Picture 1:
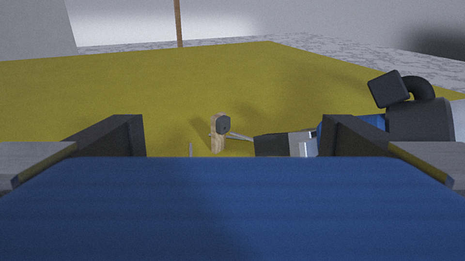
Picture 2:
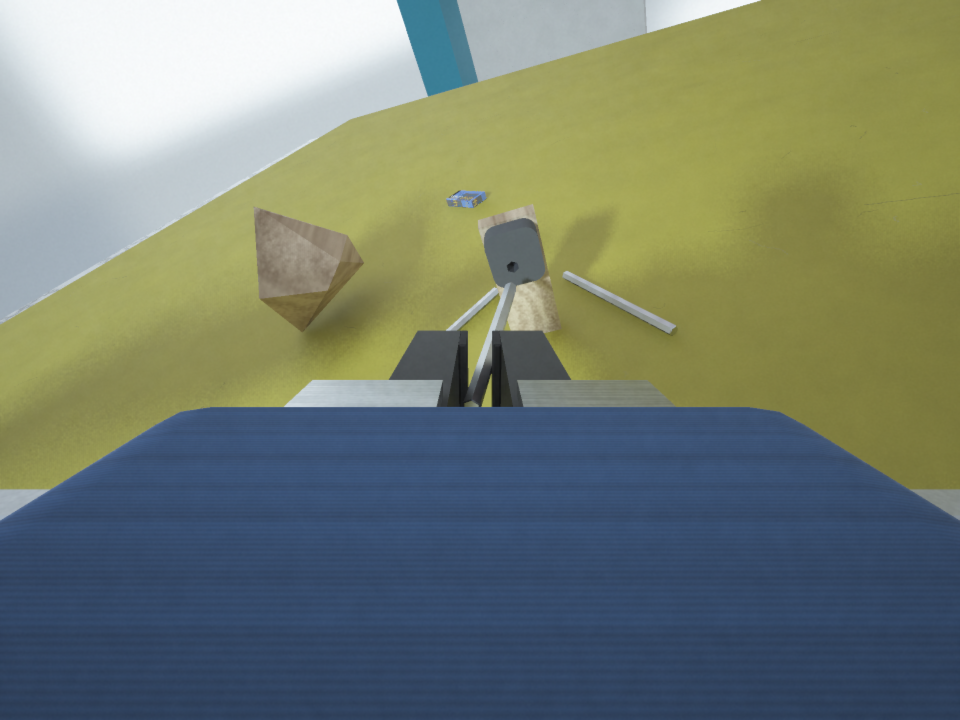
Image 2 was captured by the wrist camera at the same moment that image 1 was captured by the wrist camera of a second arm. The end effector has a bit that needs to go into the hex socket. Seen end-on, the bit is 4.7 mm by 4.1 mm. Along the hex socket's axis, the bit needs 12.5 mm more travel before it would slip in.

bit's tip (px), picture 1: (230, 132)
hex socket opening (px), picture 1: (224, 128)
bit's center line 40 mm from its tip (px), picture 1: (252, 140)
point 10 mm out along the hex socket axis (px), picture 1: (230, 130)
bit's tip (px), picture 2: (510, 287)
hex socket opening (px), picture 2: (512, 267)
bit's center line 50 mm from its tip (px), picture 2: (488, 355)
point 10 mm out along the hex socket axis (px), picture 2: (514, 279)
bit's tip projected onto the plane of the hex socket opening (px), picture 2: (509, 271)
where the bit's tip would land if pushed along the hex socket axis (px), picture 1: (223, 129)

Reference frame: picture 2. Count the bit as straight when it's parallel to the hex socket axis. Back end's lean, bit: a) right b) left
b

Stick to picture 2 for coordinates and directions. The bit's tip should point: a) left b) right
a

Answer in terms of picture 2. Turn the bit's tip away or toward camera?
toward

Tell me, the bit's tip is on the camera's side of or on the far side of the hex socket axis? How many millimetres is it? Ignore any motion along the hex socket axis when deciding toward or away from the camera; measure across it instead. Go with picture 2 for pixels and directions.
far side, 2 mm

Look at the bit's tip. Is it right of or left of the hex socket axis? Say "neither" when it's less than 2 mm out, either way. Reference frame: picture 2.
neither

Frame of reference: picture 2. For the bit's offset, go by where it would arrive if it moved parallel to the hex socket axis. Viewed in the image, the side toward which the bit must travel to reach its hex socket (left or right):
Right

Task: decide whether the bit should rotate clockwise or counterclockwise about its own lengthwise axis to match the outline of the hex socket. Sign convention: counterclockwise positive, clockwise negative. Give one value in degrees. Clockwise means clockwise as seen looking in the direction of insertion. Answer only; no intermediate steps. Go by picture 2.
17

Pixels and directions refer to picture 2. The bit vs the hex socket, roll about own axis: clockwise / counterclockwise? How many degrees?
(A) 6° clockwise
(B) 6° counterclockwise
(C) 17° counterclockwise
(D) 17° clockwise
D
